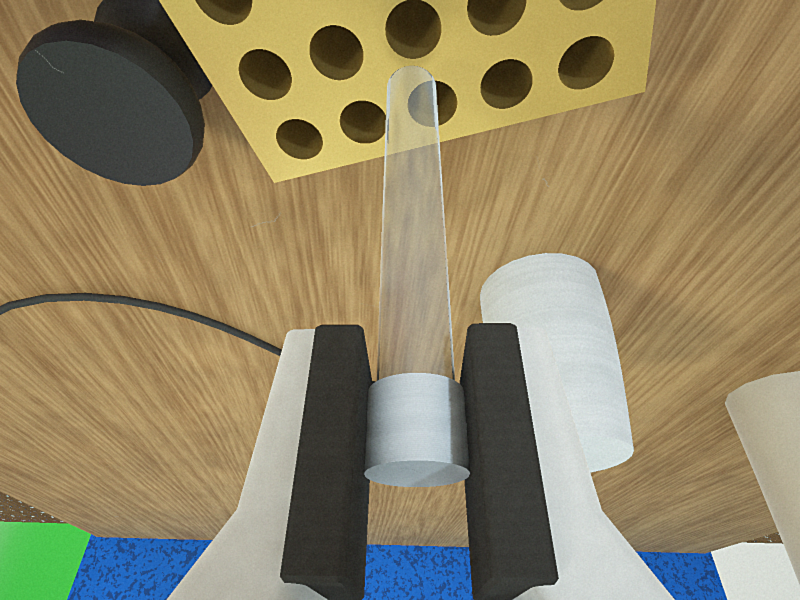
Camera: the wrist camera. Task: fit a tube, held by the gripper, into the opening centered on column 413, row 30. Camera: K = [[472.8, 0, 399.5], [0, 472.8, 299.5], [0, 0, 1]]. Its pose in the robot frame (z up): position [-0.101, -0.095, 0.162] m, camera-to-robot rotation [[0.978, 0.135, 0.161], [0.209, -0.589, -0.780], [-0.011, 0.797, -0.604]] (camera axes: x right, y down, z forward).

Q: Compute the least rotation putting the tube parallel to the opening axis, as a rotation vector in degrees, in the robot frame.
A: [-3, -1, 0]
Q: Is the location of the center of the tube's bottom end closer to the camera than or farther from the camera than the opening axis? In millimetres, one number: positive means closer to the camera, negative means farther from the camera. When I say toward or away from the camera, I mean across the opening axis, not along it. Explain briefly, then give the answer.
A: Leading end at [411, 86], opening at [413, 30]
Gap along the axis ≈ 11.7 mm
Pushed straight in, it lands at [411, 62]
Its miss has a component of 32.2 px farther from the camera
Scale that way ≈ 4.17 px/mm
Offset = 32.2 / 4.17 = 7.7 mm
Answer: -7.7
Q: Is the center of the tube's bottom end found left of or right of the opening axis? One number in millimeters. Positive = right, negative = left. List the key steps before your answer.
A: Leading end at [411, 86], opening at [413, 30]
Gap along the axis ≈ 11.7 mm
Pushed straight in, it lands at [411, 62]
Its miss has a component of 2.4 px left
Scale that way ≈ 4.05 px/mm
Offset = 2.4 / 4.05 = 0.6 mm
Answer: -0.6
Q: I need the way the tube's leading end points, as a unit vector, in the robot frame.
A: [-0.02, 0.05, -1.00]
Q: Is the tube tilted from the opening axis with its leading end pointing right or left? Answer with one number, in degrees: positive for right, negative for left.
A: 0
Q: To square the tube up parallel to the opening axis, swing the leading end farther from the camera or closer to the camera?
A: Farther
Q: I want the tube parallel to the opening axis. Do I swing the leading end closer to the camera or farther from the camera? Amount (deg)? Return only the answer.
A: Farther, 3°
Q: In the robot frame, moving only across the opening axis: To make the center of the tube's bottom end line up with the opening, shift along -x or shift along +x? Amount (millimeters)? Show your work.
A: Move right ≈ 0.6 mm, along [0.97, 0.24, 0.00]
Move farther from the camera ≈ -7.7 mm, along [0.24, -0.97, 0.00]
x: 0.6 × 0.97 + -7.7 × 0.24 = -1.3 mm
Answer: -x, 1.3 mm
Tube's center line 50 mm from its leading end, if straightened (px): [412, 237]
